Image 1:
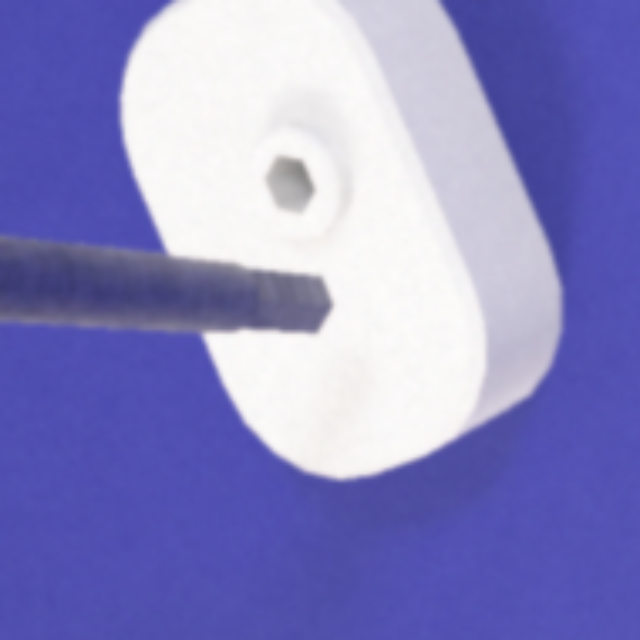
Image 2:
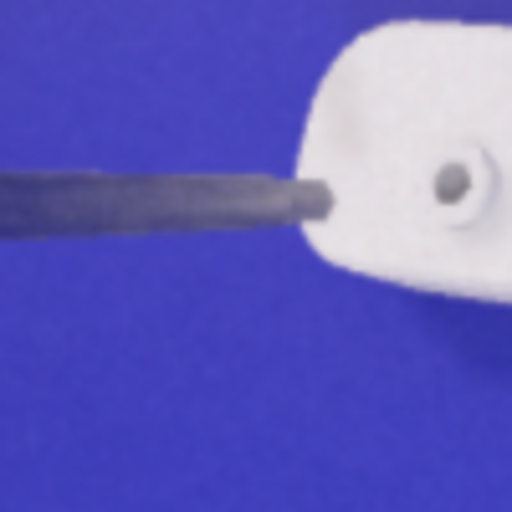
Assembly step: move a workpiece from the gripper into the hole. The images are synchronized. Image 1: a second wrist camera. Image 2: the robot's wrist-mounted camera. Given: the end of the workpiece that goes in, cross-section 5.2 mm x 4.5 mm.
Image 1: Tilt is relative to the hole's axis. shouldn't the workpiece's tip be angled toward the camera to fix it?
yes
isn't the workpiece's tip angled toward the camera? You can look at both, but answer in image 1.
no
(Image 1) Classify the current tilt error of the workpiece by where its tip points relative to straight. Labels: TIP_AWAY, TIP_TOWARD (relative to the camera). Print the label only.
TIP_AWAY
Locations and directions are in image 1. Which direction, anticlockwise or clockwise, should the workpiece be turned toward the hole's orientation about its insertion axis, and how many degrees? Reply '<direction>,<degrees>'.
clockwise,8.4
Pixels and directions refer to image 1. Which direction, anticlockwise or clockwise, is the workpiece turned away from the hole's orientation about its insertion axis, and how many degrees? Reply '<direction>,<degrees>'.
anticlockwise,8.4
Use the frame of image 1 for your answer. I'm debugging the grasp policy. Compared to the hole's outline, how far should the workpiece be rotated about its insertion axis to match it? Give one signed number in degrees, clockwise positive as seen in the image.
8.4°
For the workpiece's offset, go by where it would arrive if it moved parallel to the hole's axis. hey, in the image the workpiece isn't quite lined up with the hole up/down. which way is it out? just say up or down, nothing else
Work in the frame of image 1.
down
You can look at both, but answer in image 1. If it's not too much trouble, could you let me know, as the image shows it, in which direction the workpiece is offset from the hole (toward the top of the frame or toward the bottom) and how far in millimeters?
Toward the bottom of the frame, 9 mm
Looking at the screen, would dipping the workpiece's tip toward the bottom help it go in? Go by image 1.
No
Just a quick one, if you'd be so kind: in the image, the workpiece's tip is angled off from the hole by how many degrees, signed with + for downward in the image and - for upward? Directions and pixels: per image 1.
+15.5°
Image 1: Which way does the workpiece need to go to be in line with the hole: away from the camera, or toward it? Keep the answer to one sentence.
It needs to go away from the camera.
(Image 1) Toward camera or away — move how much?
6 mm away from the camera.
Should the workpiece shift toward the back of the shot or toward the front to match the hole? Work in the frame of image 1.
Toward the back
